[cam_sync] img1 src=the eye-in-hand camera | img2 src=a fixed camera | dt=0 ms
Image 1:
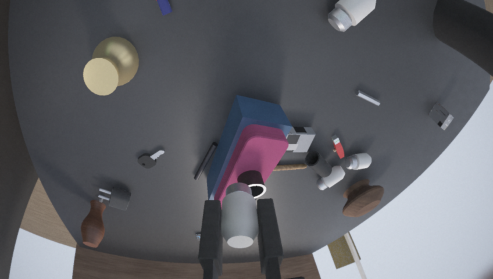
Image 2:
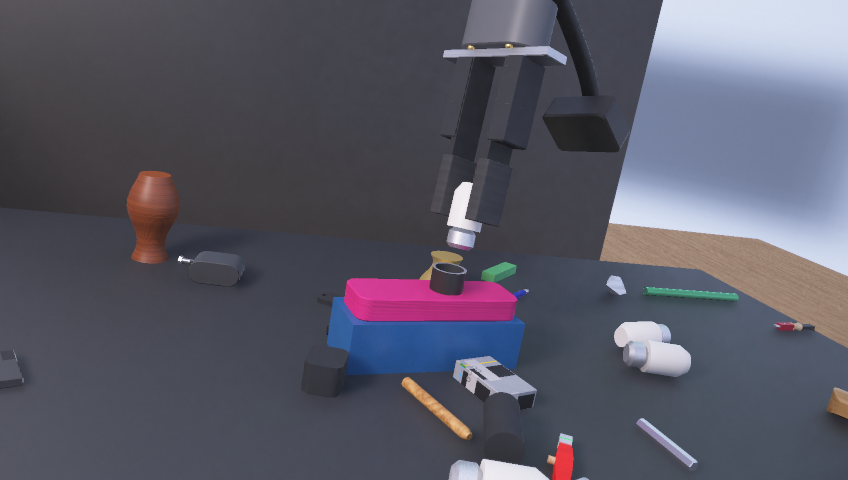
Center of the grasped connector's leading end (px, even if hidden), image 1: (238, 189)
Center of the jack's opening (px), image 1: (252, 191)
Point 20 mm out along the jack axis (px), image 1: (257, 212)
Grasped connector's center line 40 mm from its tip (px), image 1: (240, 234)
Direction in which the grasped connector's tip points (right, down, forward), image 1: [-0.06, -0.52, 0.85]
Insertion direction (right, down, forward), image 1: [-0.19, -0.68, 0.71]
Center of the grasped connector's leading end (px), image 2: (458, 248)
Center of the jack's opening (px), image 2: (449, 268)
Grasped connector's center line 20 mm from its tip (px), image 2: (465, 220)
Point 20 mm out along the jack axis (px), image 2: (455, 239)
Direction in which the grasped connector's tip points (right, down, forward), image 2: [-0.23, 0.97, 0.02]
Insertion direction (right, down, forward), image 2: [-0.17, 0.95, 0.26]
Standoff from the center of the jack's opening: 8 mm
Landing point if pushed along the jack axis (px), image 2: (456, 259)
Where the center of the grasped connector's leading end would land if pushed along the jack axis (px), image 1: (236, 180)
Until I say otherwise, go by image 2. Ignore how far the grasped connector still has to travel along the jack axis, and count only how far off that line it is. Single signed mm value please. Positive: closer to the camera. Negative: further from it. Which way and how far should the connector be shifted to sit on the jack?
24
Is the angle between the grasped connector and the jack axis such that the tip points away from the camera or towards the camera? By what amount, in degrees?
Towards, 14 deg
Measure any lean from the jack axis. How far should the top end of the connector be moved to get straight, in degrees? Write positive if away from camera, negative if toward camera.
-14°
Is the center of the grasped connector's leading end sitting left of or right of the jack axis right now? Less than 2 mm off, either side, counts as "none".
Right
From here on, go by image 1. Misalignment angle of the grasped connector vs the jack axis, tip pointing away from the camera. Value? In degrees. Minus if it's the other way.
13
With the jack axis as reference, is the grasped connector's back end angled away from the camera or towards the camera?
Towards
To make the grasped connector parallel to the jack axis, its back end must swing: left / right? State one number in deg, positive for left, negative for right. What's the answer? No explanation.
-6
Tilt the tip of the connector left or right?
Left
